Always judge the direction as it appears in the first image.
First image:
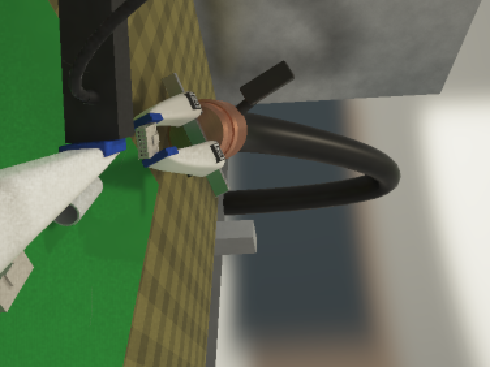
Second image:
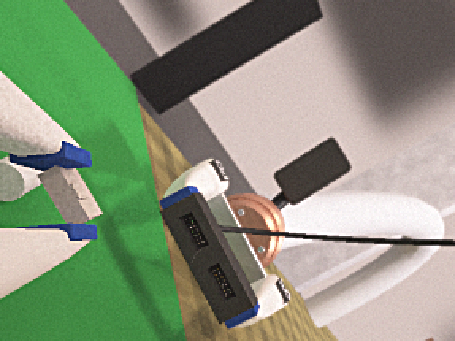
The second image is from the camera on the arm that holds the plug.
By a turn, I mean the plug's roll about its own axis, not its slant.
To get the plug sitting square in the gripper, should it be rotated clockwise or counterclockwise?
Counterclockwise

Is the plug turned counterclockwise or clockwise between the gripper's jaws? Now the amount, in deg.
Clockwise, 23.1 degrees
